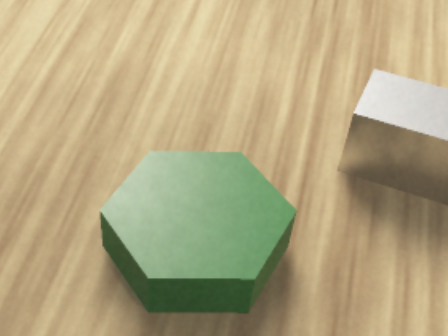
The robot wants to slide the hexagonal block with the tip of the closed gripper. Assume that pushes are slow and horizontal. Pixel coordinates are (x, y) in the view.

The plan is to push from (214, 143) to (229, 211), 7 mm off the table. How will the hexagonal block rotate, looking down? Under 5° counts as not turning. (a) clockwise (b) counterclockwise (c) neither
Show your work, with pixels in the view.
In the view, it goes mostly down.
The center of mass is at (196, 228). Projected to the push's height, it's at (196, 233).
The push's line passes right of the center of mass.
Pushing down, right of the center of mass, turns it clockwise.
Answer: a
